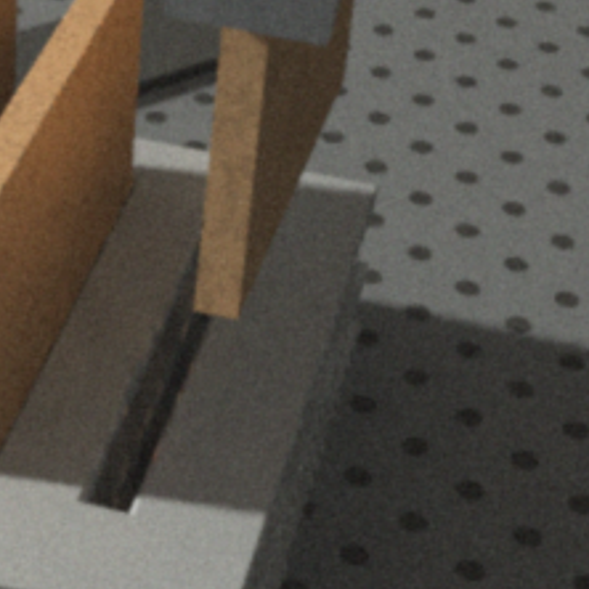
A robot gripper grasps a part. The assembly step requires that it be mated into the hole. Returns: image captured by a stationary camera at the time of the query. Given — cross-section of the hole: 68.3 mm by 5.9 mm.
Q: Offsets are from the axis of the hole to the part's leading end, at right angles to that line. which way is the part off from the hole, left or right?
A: right
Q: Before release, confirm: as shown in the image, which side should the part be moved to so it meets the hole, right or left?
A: Left
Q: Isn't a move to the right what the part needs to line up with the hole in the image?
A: No
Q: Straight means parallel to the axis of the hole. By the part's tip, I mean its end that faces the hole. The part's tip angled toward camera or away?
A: toward
